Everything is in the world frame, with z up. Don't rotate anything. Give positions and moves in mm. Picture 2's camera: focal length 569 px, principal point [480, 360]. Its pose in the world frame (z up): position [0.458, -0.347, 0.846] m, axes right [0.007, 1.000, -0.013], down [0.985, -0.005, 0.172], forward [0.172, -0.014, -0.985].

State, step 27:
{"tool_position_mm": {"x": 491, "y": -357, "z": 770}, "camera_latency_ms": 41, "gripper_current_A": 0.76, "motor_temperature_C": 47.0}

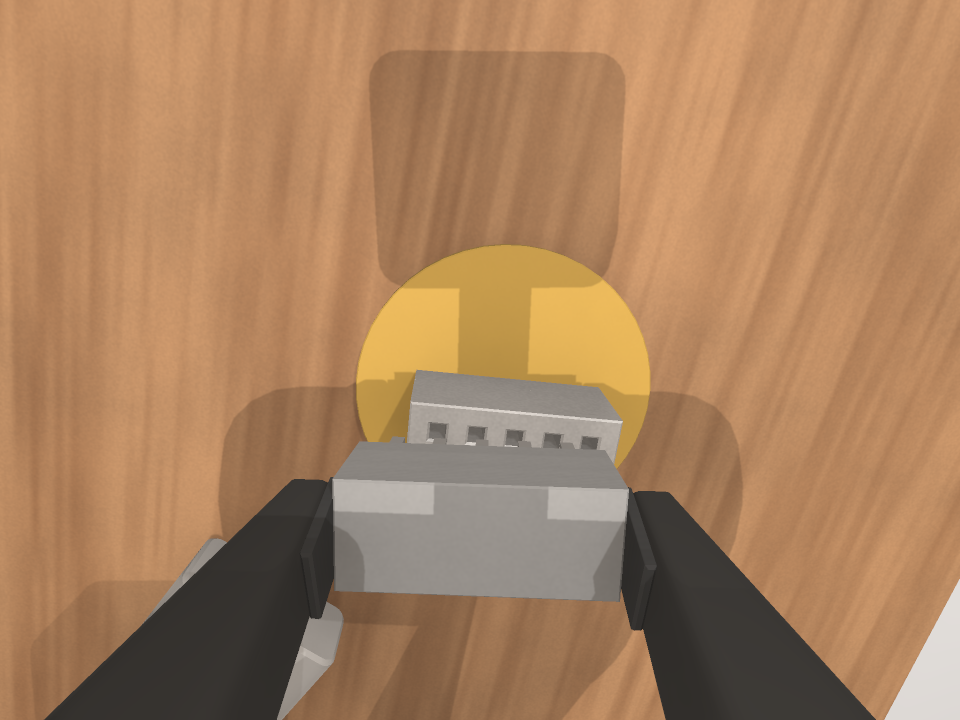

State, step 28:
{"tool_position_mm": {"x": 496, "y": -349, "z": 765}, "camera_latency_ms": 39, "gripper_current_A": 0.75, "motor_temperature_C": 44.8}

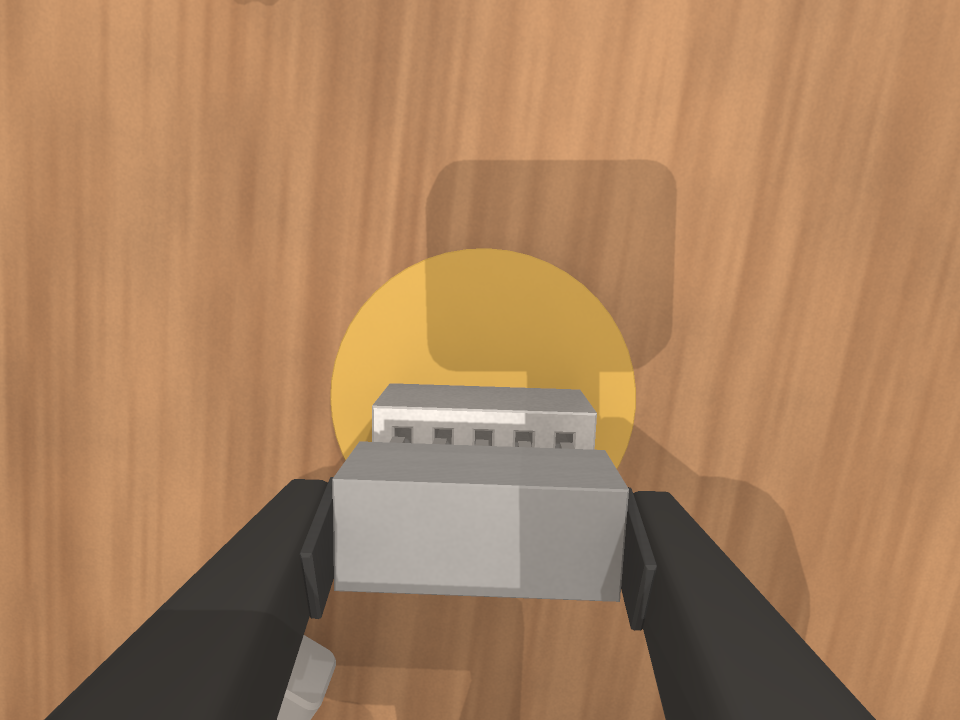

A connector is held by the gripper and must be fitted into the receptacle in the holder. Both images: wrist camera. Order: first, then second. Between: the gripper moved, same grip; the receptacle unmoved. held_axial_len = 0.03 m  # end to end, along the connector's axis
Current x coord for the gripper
496 mm

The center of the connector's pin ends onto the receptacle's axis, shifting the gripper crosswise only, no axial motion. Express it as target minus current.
{"x": 0, "y": 0, "z": 0}

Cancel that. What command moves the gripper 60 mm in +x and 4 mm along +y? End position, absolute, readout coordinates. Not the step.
{"x": 556, "y": -345, "z": 765}

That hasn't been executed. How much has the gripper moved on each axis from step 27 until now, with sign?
{"x": 5, "y": 8, "z": -5}
